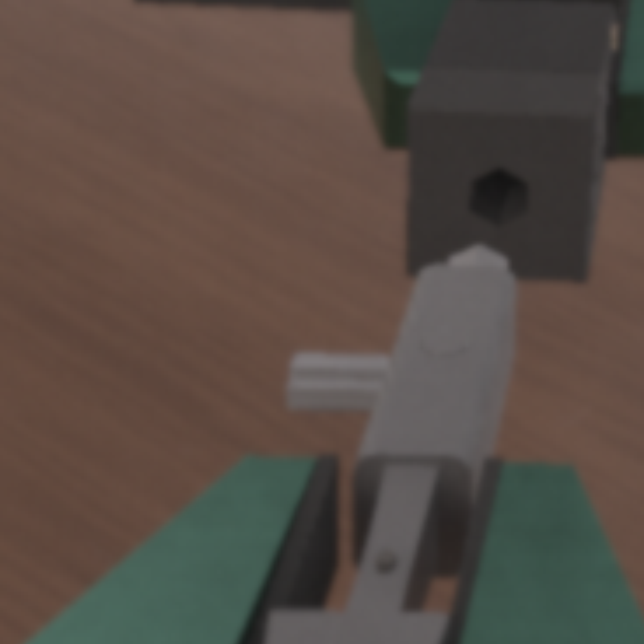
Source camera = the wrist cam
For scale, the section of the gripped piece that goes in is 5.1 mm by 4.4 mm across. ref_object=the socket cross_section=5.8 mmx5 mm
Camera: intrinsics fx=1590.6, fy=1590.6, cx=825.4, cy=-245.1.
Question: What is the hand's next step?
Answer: It's lined up and straight, so guide it straight in.
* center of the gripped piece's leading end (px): [478, 271]
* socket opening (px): [499, 197]
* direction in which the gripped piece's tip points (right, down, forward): [-0.06, -0.24, 0.97]
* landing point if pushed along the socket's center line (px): [499, 197]
